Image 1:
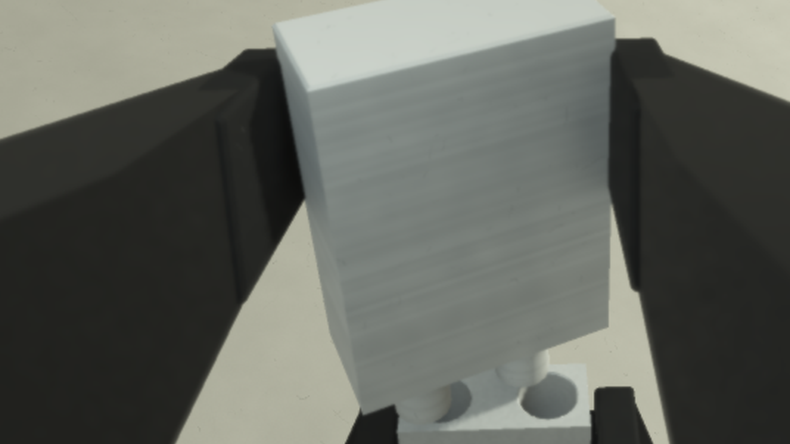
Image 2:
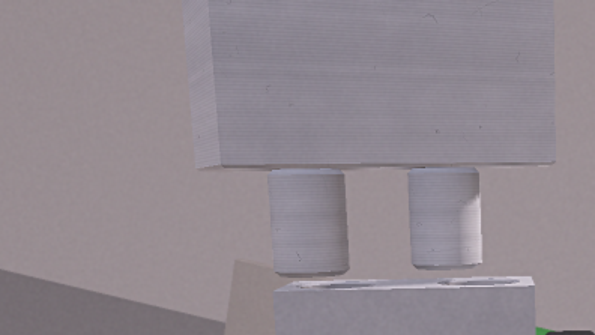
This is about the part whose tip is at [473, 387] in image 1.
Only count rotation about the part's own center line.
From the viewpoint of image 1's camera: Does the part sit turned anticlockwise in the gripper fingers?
Yes
